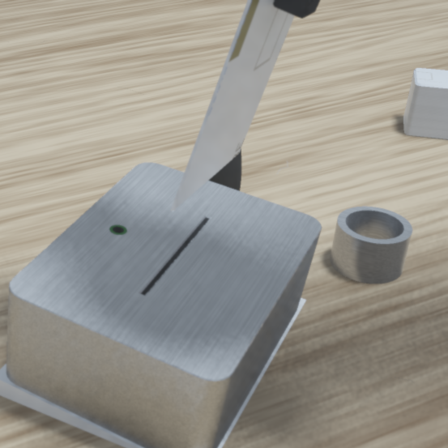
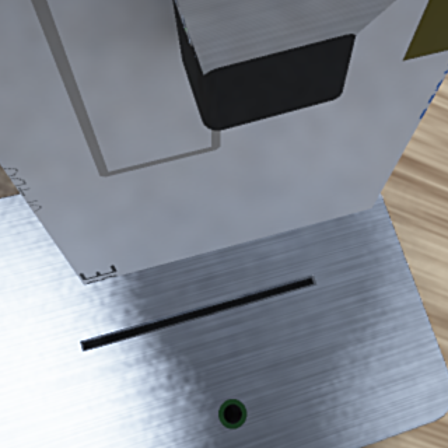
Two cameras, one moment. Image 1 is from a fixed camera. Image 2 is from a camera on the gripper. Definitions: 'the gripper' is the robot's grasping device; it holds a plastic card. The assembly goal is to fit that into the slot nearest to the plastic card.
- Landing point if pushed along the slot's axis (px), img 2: (210, 279)
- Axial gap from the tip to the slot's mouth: 34 mm
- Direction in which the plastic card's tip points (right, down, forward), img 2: [-0.03, 0.40, 0.92]
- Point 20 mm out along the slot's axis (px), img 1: (186, 204)
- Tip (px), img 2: (231, 243)
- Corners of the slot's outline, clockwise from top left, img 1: (205, 216), (209, 218), (145, 293), (141, 291)
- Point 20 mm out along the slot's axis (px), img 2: (213, 297)
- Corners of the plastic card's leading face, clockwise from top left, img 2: (91, 278), (362, 206), (364, 210), (92, 283)
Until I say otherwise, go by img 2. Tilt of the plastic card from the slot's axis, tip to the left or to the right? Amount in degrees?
Right, 7°
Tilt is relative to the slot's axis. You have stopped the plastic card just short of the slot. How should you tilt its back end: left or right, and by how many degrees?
Right, 7°
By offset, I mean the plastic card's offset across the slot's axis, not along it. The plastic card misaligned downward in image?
No
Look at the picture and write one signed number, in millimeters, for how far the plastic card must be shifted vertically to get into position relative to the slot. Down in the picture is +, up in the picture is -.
+7 mm
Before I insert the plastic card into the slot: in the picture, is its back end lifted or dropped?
Lifted
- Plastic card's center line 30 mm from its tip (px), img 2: (235, 166)
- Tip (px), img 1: (207, 179)
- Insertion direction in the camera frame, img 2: [-0.15, 0.30, 0.94]
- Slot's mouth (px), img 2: (203, 311)
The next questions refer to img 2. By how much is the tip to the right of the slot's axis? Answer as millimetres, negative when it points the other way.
2
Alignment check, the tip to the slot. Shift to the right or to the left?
Left
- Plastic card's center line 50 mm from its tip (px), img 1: (265, 30)
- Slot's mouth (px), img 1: (177, 252)
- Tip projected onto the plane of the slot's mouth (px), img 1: (190, 264)
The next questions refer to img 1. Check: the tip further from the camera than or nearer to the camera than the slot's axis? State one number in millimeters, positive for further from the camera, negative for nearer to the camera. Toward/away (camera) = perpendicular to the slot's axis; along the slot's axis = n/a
-6
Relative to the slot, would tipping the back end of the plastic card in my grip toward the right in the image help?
No
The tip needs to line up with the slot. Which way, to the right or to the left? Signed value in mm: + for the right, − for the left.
-5
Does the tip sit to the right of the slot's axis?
Yes
